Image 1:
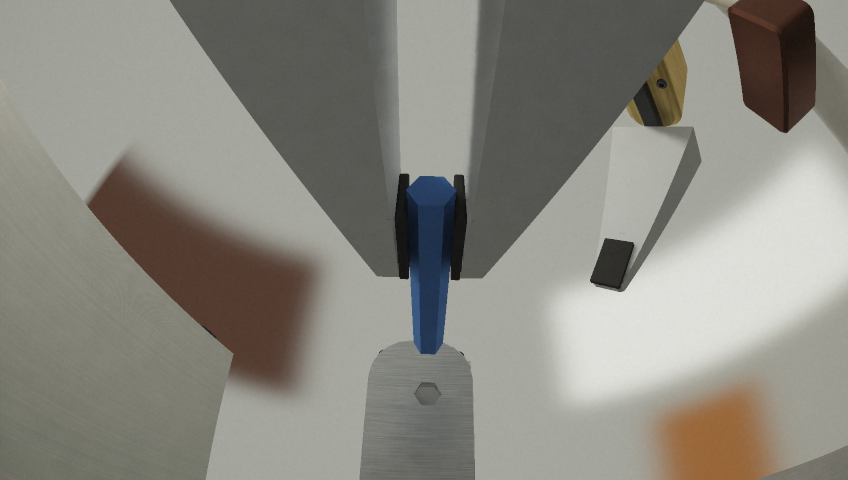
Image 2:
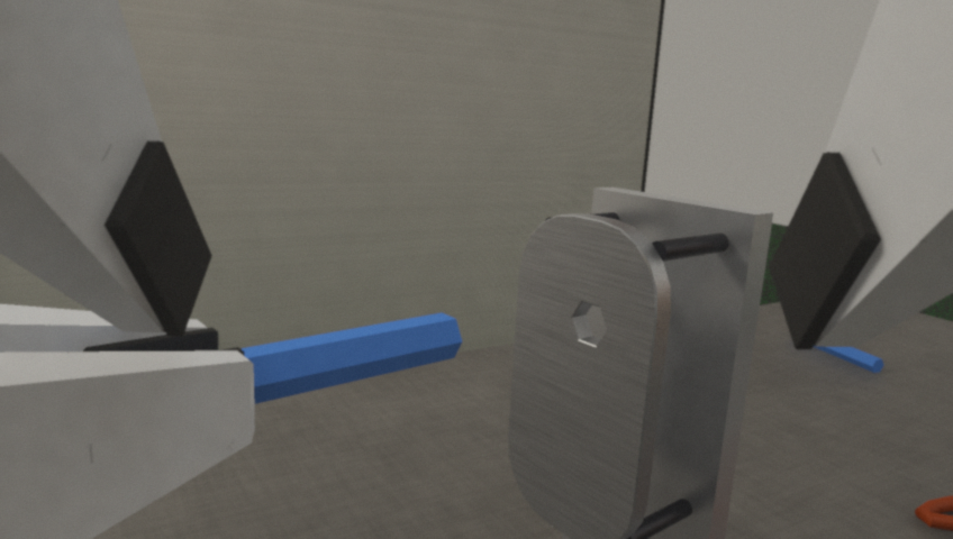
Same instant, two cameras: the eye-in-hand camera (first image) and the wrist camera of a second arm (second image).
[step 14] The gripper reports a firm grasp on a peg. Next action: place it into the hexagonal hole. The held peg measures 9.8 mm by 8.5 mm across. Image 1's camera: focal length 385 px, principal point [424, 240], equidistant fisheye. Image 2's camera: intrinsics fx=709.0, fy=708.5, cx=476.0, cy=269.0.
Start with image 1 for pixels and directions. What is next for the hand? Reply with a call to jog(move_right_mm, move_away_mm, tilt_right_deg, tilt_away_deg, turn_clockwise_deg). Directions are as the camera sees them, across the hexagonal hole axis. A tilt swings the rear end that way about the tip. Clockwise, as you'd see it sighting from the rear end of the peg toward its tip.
jog(0.4, -4.4, 0, 0, 0)
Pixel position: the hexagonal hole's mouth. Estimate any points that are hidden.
[428, 393]
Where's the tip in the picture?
[428, 342]
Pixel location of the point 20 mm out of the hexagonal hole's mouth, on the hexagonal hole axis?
[428, 378]
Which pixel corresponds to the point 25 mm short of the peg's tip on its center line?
[429, 304]
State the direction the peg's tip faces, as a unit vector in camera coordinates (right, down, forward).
[0.00, 0.65, 0.76]
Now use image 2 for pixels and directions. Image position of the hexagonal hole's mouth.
[588, 323]
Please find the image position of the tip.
[447, 335]
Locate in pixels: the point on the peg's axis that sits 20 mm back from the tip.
[364, 352]
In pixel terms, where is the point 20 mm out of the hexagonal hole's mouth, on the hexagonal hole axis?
[530, 337]
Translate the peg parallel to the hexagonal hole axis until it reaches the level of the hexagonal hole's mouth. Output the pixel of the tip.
[588, 306]
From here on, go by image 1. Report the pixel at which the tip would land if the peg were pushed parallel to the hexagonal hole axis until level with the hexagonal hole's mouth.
[427, 384]
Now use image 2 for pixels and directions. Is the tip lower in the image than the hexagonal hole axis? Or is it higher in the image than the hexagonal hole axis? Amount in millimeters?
Higher, 4.2 mm
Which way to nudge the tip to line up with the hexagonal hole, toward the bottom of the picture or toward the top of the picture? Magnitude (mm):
Down, 4.2 mm
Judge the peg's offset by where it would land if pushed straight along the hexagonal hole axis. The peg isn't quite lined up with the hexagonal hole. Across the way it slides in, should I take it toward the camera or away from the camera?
away
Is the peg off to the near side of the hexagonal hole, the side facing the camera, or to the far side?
near
